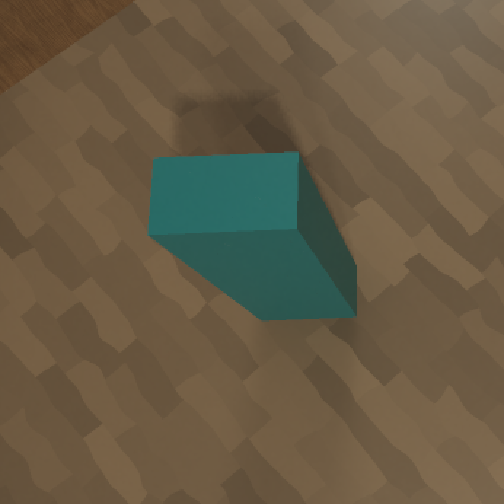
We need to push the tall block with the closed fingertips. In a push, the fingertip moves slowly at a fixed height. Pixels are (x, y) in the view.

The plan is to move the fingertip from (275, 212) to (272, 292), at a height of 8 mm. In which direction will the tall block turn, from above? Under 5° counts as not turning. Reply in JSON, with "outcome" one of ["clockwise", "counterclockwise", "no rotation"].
{"outcome": "counterclockwise"}
